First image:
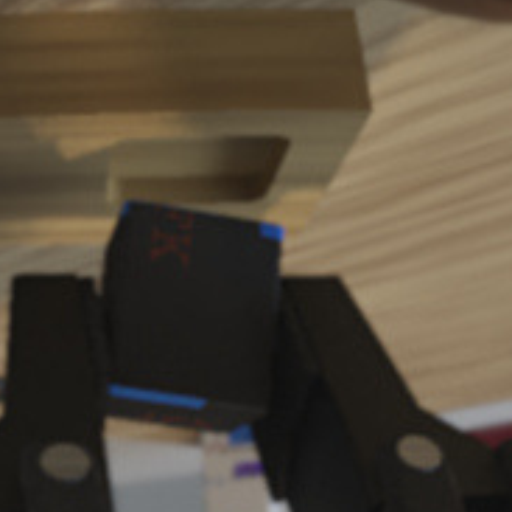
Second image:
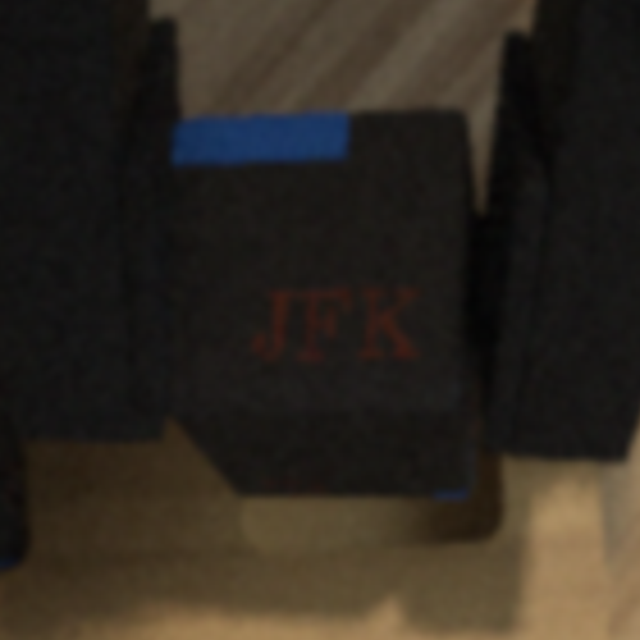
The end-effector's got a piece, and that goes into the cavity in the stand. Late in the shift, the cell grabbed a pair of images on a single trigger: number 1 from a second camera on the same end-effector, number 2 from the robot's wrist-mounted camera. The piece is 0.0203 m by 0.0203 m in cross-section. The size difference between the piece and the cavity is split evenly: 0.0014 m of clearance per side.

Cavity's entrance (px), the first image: [194, 172]
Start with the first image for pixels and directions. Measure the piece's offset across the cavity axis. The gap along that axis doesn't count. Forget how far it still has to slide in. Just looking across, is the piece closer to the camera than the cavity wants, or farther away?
closer
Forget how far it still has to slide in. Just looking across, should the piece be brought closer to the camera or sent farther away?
farther away
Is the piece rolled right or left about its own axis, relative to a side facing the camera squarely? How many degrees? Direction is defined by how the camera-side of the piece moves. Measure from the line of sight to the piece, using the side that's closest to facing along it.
Right, 10°
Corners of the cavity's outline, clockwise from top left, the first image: [111, 138], [295, 134], [264, 202], [106, 206]
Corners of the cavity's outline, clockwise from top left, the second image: [231, 295], [492, 278], [507, 541], [247, 557]
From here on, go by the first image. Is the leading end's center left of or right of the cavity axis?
Left
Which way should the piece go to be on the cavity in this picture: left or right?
right
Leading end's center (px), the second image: [356, 375]
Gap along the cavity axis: 9 mm
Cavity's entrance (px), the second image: [369, 418]
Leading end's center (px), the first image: [189, 237]
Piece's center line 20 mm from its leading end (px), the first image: [174, 388]
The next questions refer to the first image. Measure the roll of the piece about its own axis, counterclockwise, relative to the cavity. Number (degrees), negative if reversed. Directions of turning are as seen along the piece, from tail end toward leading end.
-6
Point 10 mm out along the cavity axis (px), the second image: [374, 381]
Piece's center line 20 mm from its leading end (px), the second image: [319, 282]
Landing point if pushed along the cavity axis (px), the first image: [184, 170]
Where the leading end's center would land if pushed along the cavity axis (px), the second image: [352, 410]
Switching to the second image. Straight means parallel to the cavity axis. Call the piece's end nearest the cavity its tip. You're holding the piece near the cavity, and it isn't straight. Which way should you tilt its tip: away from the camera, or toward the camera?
toward
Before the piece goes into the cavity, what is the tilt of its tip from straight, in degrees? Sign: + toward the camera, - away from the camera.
-2°
